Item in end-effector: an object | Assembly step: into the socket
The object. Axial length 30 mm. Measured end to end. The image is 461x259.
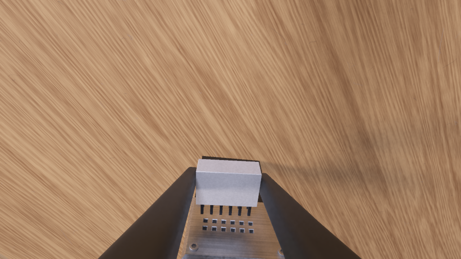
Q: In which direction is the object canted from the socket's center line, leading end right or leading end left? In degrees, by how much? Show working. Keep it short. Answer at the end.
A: Leading end at [225, 210]
20 mm back along its center line: [227, 181]
If it were straight, that would be at [229, 181]
The difference has a component of 1.6 px left
At about 1.93 px/mm, that's 1.6 / 1.93 = 0.8 mm
Its back end leans asin(0.8 / 20) = 2° that way, so its leading end points right
So: 2° right
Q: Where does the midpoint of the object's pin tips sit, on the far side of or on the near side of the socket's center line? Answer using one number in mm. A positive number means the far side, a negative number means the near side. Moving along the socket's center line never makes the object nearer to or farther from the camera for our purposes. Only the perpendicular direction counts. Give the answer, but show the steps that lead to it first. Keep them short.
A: Leading end at [225, 210], socket at [228, 225]
Gap along the axis ≈ 6.7 mm
Pushed straight in, it lands at [224, 219]
Its miss has a component of 5.5 px to the far side
Scale that way ≈ 1.42 px/mm
Offset = 5.5 / 1.42 = 3.9 mm
So: 3.9
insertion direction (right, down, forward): [-0.11, 0.90, 0.42]
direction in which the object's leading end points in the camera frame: [-0.07, 0.90, 0.43]
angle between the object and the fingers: 73°
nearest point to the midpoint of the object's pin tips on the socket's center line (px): [229, 216]
